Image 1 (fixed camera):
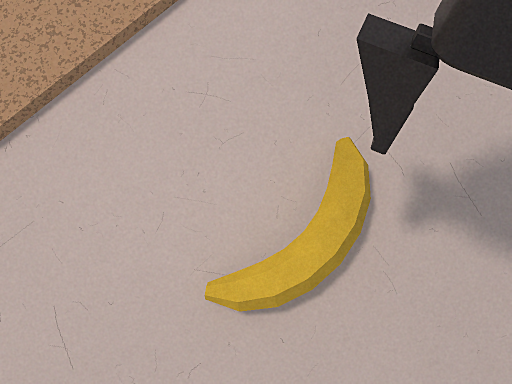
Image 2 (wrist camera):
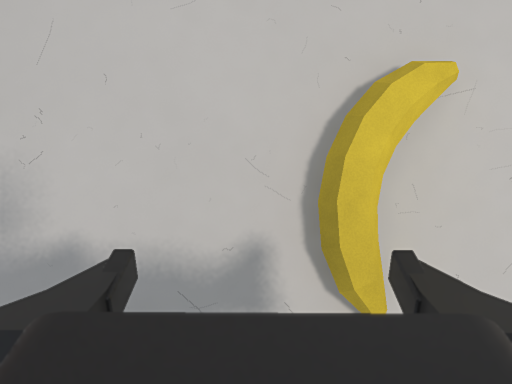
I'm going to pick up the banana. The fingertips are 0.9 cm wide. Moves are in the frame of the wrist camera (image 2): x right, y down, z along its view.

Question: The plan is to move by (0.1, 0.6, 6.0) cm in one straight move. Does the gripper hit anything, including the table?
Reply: Yes.

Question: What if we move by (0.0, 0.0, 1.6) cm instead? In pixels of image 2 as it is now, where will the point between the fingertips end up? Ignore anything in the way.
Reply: (261, 257)
